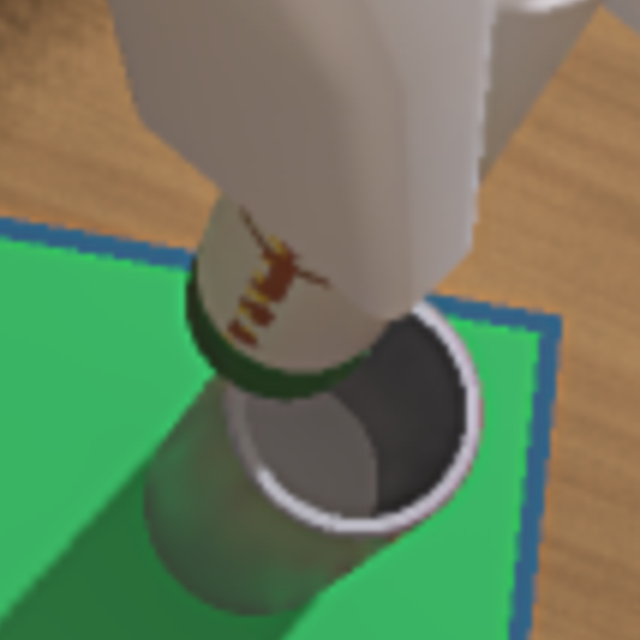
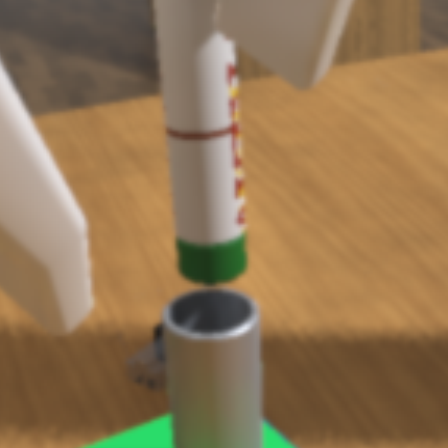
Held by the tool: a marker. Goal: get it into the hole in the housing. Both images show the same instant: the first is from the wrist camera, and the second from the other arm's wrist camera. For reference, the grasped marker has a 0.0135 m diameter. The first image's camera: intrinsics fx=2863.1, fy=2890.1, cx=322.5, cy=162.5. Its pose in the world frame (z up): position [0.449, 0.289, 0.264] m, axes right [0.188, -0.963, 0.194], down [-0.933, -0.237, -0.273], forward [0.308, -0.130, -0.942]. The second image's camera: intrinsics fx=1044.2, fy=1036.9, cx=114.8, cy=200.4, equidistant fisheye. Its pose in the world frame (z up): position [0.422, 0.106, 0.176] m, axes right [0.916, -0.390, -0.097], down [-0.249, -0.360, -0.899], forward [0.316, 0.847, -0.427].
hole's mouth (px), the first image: (356, 405)
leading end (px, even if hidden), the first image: (280, 306)
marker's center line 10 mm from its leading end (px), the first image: (300, 267)
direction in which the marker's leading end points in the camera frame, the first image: [-0.15, 0.30, 0.94]
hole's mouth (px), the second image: (210, 311)
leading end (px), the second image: (212, 272)
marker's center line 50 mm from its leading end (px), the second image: (193, 20)
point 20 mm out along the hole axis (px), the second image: (204, 216)
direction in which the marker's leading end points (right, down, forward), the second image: [0.10, 0.92, 0.38]
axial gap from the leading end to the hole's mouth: 3.7 mm
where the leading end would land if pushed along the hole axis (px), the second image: (213, 288)
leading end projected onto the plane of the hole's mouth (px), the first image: (271, 318)
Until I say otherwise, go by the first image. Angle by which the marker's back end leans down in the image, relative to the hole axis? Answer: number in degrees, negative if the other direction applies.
-2
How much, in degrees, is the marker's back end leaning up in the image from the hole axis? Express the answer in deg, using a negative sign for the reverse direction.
+2
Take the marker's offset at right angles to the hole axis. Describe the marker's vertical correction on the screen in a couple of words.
Move it down
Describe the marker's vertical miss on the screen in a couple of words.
Too far up
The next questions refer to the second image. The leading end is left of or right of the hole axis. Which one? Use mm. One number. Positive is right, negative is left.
+1.0
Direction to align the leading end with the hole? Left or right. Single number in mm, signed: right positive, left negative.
-1.0
